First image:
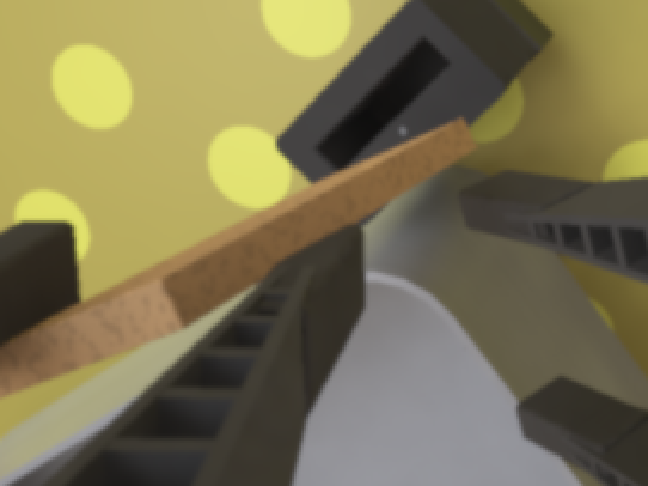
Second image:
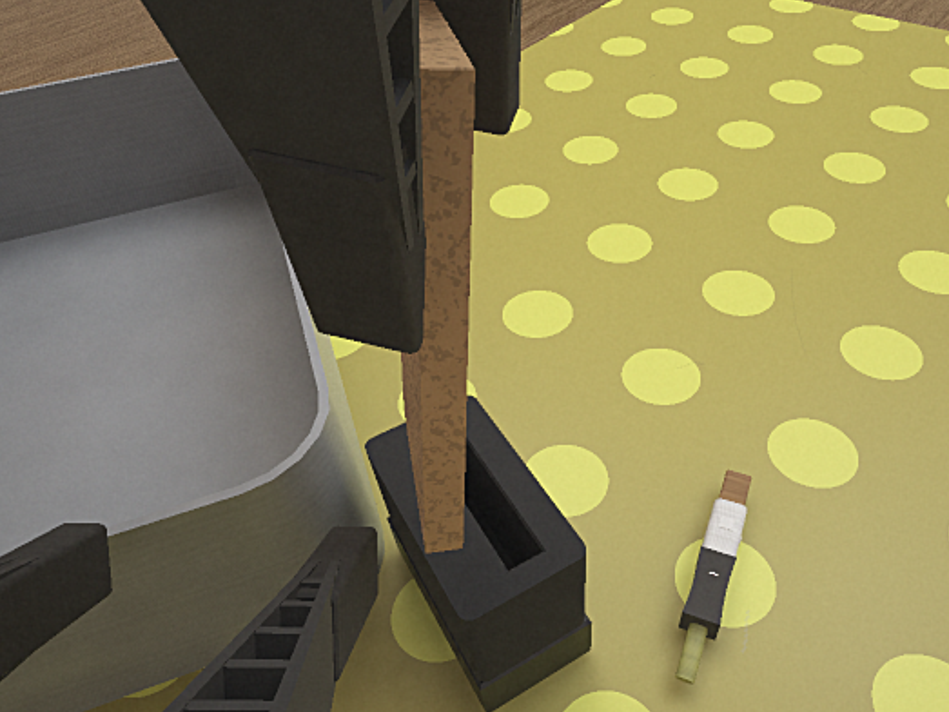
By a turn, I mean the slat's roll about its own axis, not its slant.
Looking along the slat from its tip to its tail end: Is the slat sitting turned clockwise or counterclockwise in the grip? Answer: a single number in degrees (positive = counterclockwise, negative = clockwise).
-27
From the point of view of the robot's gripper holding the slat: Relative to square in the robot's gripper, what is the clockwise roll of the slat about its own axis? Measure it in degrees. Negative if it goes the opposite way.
-27
